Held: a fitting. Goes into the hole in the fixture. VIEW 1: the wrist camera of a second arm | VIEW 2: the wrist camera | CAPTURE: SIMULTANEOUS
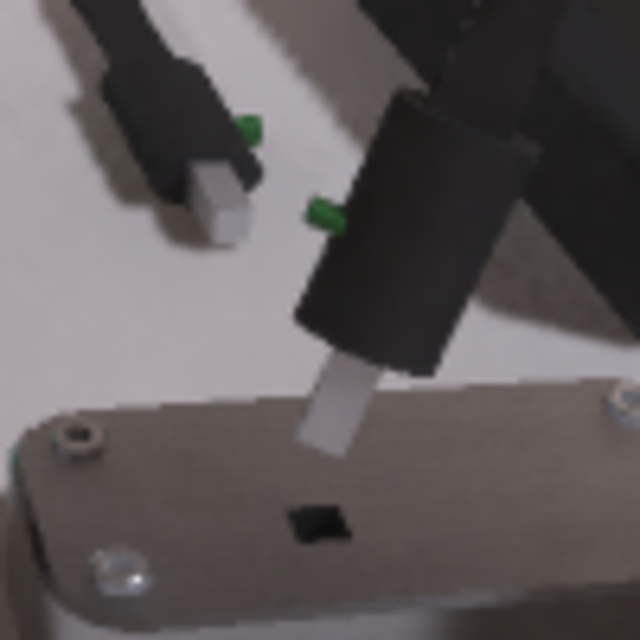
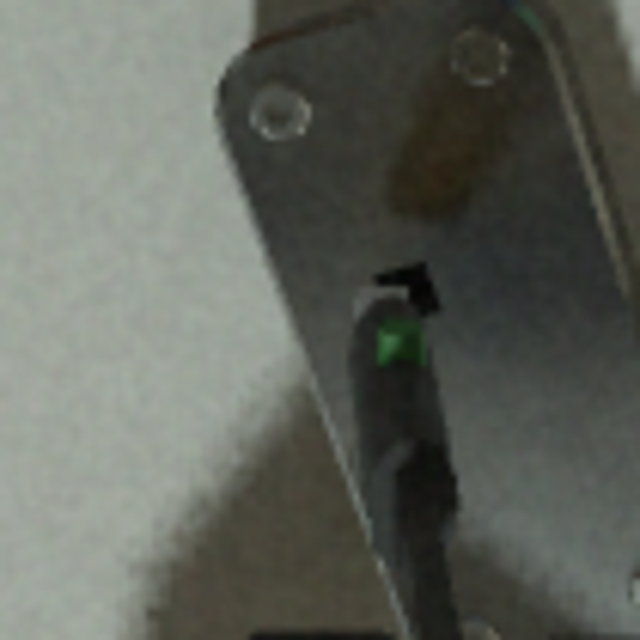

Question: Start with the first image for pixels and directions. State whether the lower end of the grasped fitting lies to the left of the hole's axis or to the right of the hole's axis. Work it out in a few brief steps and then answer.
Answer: Tip at (319, 439), hole at (318, 523)
Gap along the axis ≈ 8.4 mm
Pushed straight in, it lands at (307, 529)
Its miss has a component of 9.8 px left
Scale that way ≈ 13.38 px/mm
Offset = 9.8 / 13.38 = 0.7 mm
=> left

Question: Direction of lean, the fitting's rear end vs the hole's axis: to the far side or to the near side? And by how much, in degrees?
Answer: 13° to the far side

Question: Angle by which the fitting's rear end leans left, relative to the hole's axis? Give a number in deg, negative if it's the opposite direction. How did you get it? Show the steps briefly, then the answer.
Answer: Tip at (319, 439)
30 mm back along its center line: (487, 78)
If it were straight, that would be at (365, 83)
The difference has a component of 122.3 px right
At about 14.72 px/mm, that's 122.3 / 14.72 = 8.3 mm
Its rear end leans asin(8.3 / 30) = 16° that way, so its tip points left
=> -16

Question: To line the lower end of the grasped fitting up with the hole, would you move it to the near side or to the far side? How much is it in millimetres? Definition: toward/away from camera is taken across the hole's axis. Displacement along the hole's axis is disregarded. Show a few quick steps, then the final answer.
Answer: The first image: tip at (319, 439), hole at (318, 523)
The second image: tip at (381, 307), hole at (408, 293)
Let g be the gap along the axis, d the offset away from the first image's camera, and s the offset to the right in the first image
s ≈ -0.7 mm
In the first image it looks 6.1 mm out along the axis: 0.79 g + 0.61 d = 6.1
In the second image it looks -1.1 mm across the axis (right is positive): 0.87 d + 0.5 s = -1.1
Solving: g = 8.4 mm, d = -0.9 mm
=> 0.9 mm to the far side

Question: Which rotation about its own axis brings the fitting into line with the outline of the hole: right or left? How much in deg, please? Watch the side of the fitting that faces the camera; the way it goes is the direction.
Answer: Hard to tell from this view: somewhere between 2° left and 29° right. A closer look or another angle would help.

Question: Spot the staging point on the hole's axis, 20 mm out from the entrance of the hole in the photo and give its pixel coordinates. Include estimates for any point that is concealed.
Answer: (348, 302)

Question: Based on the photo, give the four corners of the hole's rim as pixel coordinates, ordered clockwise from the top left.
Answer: (284, 508), (337, 504), (352, 539), (298, 543)

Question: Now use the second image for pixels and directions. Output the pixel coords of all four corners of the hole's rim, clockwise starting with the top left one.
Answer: (373, 275), (424, 261), (442, 311), (391, 325)

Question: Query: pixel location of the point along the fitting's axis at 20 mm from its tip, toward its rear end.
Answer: (404, 453)

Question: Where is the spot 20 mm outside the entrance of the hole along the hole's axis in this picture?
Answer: (368, 355)

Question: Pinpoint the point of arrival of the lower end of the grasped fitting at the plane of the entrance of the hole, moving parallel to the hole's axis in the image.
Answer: (397, 283)
